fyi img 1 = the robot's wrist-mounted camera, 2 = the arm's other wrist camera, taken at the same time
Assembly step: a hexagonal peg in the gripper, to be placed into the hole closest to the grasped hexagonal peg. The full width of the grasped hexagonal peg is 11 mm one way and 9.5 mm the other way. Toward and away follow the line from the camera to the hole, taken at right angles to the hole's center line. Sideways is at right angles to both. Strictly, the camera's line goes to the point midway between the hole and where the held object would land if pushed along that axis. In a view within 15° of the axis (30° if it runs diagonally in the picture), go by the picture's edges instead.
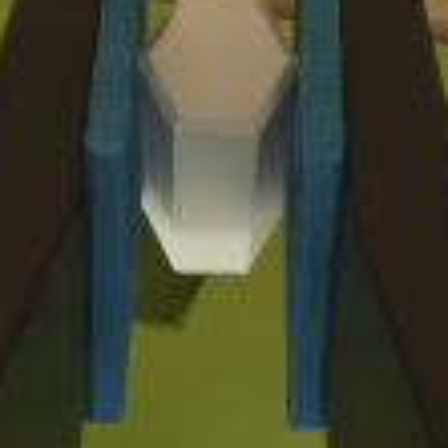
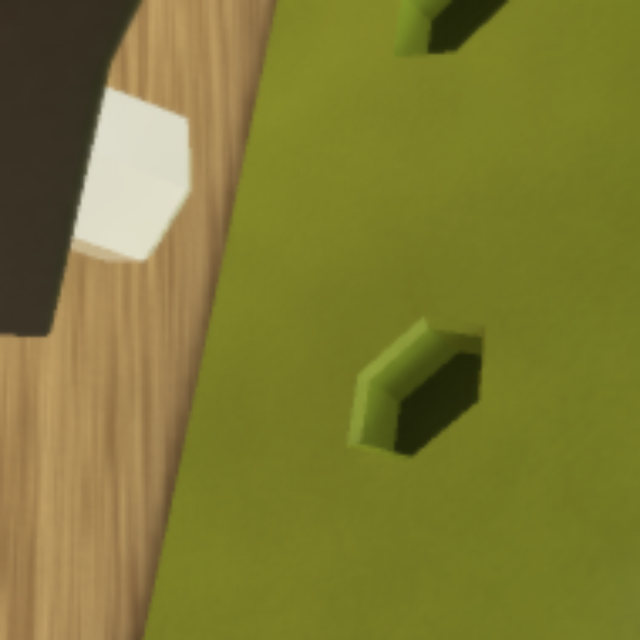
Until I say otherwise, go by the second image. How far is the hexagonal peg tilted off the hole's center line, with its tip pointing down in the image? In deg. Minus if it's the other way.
-13.8
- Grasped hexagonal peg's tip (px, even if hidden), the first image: [212, 213]
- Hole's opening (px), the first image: [155, 261]
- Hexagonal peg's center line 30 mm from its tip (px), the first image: [218, 62]
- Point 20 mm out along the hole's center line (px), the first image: [198, 225]
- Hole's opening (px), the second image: [415, 387]
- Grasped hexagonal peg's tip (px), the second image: [152, 194]
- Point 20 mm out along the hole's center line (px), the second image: [215, 240]
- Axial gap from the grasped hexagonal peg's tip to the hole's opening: 25.8 mm
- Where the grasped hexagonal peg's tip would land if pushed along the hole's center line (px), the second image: [414, 388]
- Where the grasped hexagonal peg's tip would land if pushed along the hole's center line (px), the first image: [154, 261]
